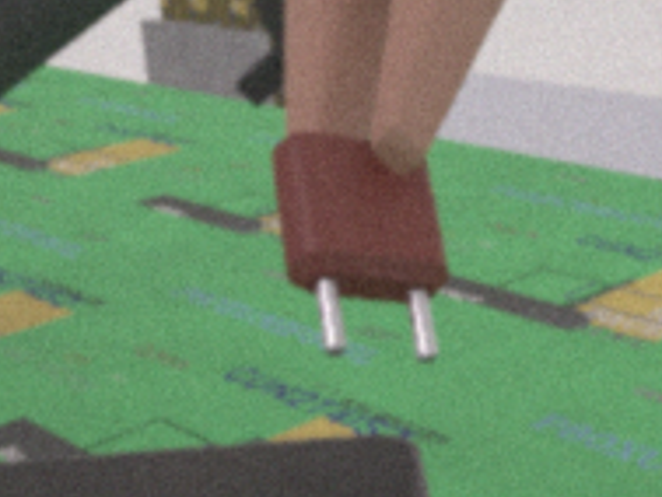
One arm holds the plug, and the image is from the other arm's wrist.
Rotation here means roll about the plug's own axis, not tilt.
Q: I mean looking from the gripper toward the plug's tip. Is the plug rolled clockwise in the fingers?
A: yes
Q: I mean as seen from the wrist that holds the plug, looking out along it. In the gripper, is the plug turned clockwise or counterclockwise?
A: clockwise
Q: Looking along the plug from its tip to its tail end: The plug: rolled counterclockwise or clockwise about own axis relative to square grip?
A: counterclockwise
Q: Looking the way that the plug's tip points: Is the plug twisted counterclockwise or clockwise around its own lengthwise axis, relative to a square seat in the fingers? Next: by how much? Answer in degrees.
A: 21.9° clockwise
